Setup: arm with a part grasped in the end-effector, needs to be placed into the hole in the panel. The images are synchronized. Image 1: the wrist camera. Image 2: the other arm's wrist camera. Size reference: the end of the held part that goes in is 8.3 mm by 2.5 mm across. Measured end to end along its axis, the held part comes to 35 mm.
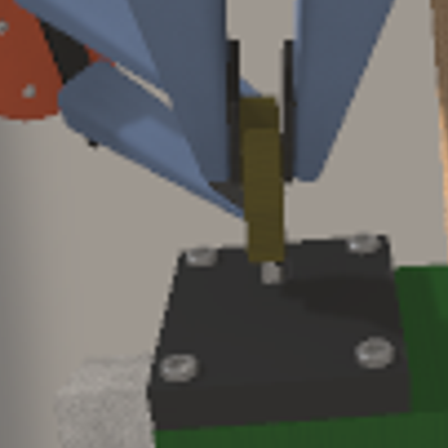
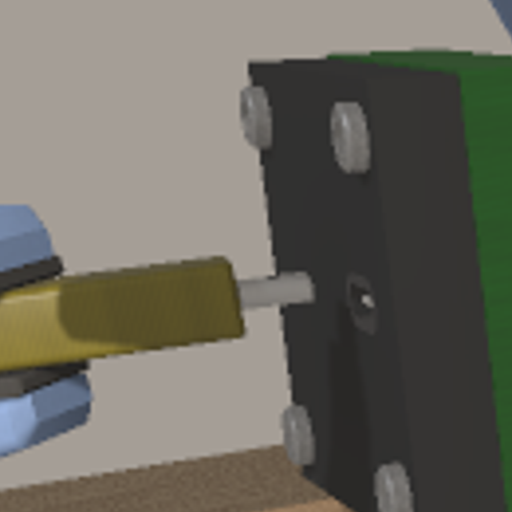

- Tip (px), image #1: [268, 271]
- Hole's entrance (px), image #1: [277, 271]
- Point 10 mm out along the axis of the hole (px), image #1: [272, 226]
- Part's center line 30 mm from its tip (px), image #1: [260, 137]
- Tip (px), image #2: [310, 285]
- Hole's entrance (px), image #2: [361, 303]
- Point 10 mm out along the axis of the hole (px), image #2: [256, 312]
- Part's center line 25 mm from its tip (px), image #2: [42, 321]
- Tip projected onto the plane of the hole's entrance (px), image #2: [344, 282]
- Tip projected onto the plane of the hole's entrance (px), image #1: [270, 286]

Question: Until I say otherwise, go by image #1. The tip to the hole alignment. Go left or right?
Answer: Right

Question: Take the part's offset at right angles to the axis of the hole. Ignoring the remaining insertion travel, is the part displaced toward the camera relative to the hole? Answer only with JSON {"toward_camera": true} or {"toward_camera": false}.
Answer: {"toward_camera": true}

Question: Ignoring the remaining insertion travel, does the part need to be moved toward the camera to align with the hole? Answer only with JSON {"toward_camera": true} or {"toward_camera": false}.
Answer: {"toward_camera": false}

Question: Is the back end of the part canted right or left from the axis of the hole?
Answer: Right

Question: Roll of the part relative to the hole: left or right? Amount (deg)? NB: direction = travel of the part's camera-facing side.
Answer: Can't tell exactly from this view: probably between 18° left and 31° right. I'd look again from closer, or from another side.

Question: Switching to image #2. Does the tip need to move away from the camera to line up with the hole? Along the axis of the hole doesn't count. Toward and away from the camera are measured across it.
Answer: No
